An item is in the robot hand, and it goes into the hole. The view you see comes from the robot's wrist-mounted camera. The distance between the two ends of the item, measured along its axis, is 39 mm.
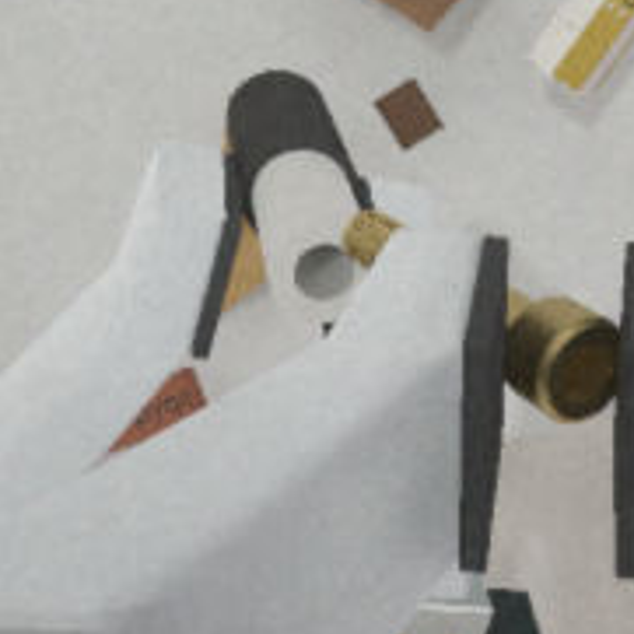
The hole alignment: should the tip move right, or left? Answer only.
Left
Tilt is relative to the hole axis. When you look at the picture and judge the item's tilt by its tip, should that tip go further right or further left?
The tip should go further right.
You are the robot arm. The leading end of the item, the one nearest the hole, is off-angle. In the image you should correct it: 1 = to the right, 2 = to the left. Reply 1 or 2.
1
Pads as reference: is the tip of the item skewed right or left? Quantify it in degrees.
Left, 36°
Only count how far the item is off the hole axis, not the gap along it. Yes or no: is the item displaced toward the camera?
Yes
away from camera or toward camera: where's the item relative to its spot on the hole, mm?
toward camera, 3.4 mm
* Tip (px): x=366, y=235
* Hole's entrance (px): x=324, y=272
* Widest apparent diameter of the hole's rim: 63 px
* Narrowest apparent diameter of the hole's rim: 56 px
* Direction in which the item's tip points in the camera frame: [-0.60, -0.25, 0.76]
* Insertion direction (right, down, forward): [-0.32, -0.32, 0.89]
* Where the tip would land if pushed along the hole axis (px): x=363, y=227
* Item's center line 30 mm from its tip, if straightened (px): x=420, y=366
